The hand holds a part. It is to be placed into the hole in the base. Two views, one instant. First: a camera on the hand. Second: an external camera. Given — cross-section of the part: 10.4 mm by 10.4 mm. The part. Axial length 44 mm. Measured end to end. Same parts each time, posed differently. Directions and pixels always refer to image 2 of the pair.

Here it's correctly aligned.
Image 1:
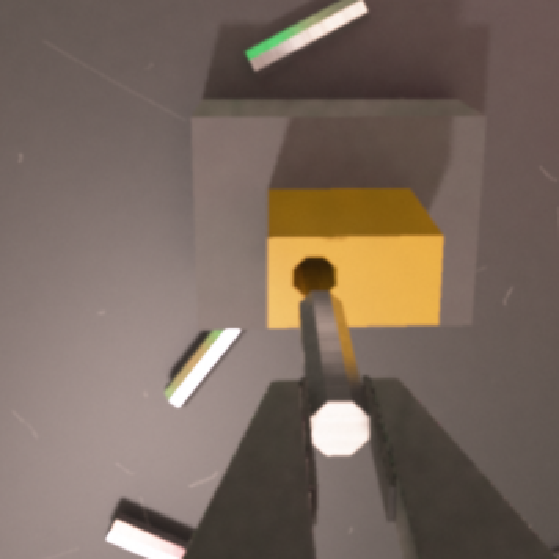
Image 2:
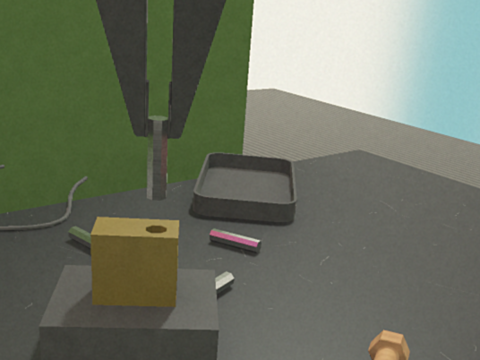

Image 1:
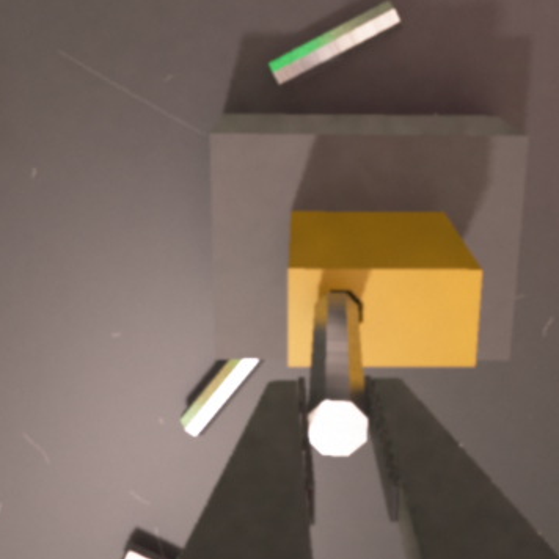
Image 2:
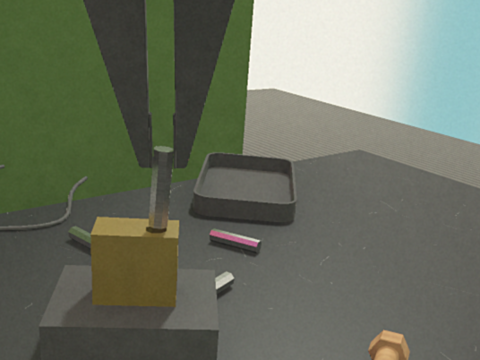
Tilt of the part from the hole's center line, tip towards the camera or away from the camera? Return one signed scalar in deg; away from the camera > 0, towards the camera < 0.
1

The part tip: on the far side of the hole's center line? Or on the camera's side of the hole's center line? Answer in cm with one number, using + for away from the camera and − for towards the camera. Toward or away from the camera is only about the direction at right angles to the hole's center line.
-0.18

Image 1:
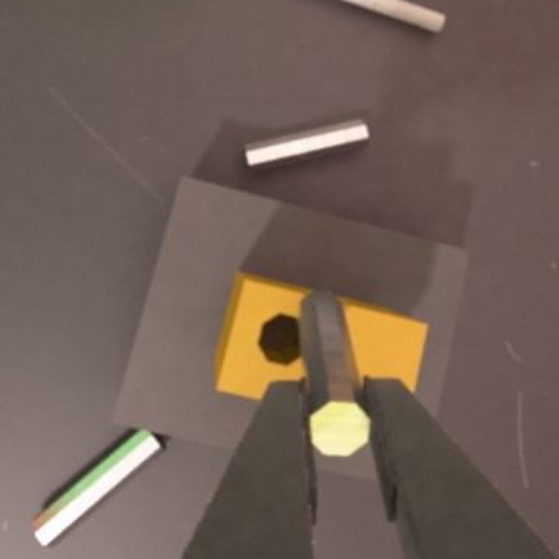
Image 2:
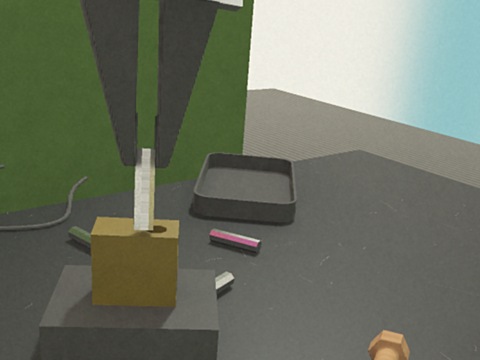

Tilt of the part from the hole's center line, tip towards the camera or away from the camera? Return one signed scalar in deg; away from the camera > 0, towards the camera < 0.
-22

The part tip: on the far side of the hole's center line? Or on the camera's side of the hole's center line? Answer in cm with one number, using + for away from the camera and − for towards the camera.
-0.83

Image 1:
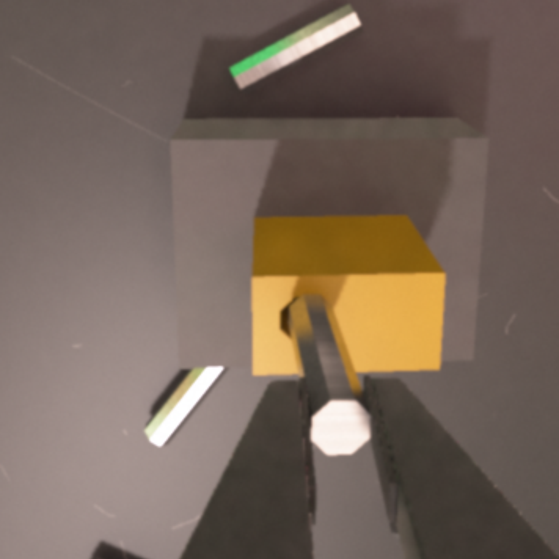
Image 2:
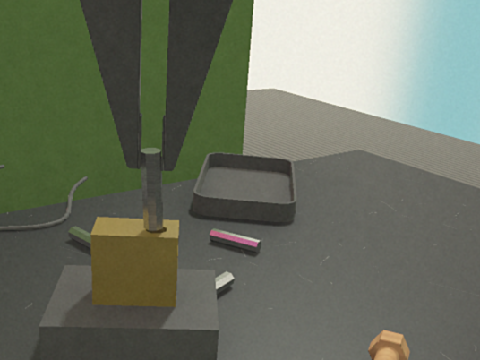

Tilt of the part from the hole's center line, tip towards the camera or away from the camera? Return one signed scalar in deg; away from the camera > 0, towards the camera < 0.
1

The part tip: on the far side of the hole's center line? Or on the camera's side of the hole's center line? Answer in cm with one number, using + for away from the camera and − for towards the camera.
-0.25
